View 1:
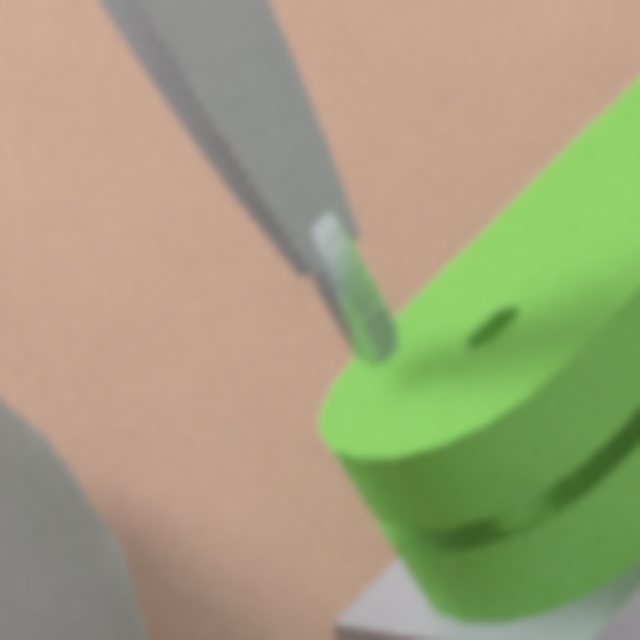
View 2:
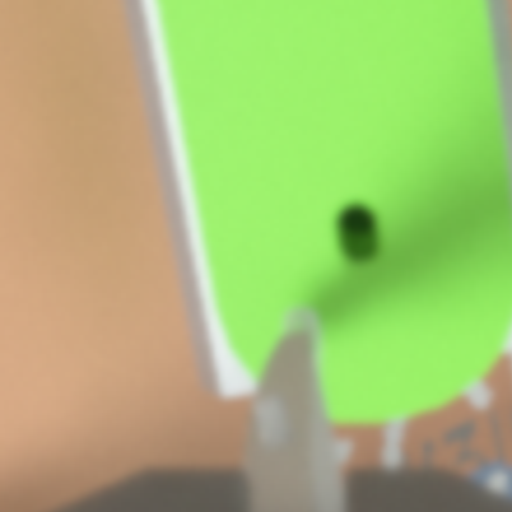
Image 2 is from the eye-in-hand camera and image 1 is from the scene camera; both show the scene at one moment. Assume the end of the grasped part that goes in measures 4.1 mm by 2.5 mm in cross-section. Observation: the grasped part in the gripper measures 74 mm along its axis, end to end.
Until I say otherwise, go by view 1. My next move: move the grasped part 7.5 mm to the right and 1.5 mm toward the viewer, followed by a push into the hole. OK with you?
No. Tilt the grasped part's rear end 3° to the left, pivoting on its leading end. Turn it 4° clockwise, as seen from its rear end. Then make that move, and push it straight in.
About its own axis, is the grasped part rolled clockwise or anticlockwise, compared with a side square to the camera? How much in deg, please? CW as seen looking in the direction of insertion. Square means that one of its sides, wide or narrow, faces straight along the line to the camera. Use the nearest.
Hard to tell from this view: somewhere between 23° anticlockwise and 59° anticlockwise. A closer look or another angle would help.
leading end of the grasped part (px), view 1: (384, 355)
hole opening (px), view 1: (491, 324)
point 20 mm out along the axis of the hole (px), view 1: (352, 94)
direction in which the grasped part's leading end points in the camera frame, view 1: [0.47, 0.80, 0.37]
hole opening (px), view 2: (358, 234)
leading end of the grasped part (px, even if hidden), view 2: (302, 328)
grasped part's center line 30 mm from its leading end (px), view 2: (299, 472)
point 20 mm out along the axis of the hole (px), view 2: (363, 332)
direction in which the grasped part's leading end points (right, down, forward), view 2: [0.03, -0.39, 0.92]
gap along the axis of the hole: 1.6 mm
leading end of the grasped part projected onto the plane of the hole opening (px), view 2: (302, 320)
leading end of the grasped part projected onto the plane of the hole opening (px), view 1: (395, 373)
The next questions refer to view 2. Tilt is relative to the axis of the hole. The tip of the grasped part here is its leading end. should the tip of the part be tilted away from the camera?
no
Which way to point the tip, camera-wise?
Toward the camera.
